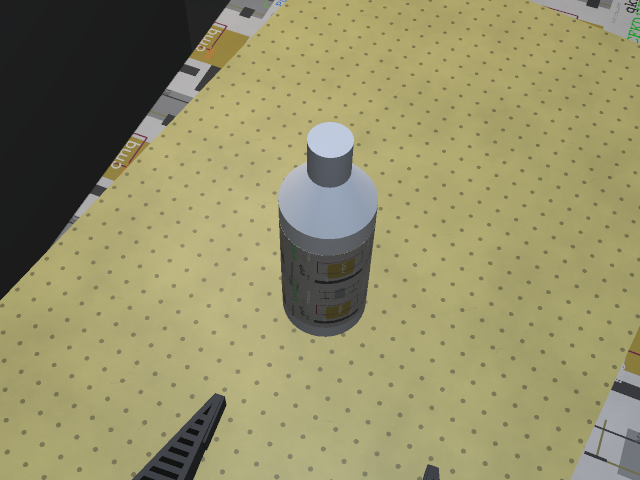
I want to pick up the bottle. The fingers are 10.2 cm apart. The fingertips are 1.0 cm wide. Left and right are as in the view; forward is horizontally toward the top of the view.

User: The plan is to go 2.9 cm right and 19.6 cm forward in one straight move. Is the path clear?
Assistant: Yes
